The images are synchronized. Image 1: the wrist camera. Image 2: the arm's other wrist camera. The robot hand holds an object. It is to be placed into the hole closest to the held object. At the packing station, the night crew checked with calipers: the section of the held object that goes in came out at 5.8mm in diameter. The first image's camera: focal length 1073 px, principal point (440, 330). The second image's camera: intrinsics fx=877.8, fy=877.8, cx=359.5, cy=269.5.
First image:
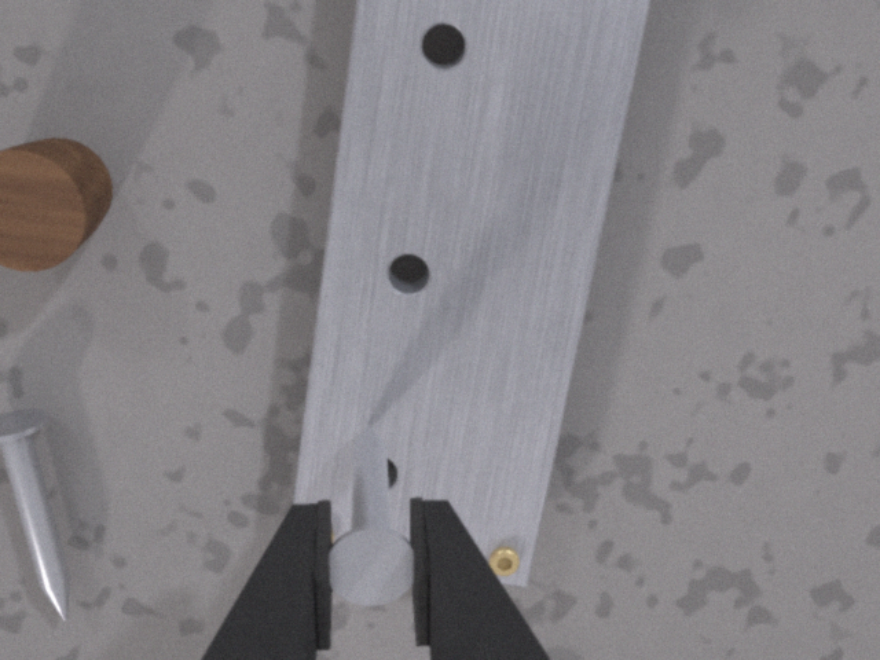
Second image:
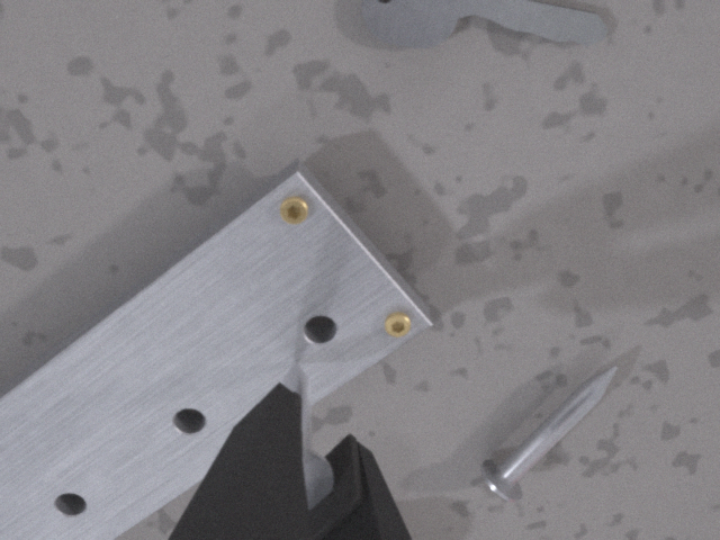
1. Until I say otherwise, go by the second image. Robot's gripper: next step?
Tilt the object's back end 5 degrees further from the camera, pivoting on its tip. Shift the object 5 mm to the right and 8 mm nearer to the camera. Then push it straight in.
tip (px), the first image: (369, 426)
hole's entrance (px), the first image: (378, 474)
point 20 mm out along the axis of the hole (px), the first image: (373, 530)
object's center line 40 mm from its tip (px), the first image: (371, 559)
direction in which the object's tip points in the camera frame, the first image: [-0.07, -0.39, 0.92]
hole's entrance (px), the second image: (320, 330)
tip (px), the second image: (295, 363)
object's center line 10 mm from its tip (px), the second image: (296, 386)
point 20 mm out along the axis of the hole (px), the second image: (322, 385)
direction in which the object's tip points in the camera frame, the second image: [-0.07, -0.39, 0.92]
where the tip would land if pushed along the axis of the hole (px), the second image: (295, 362)
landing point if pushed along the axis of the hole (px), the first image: (369, 425)
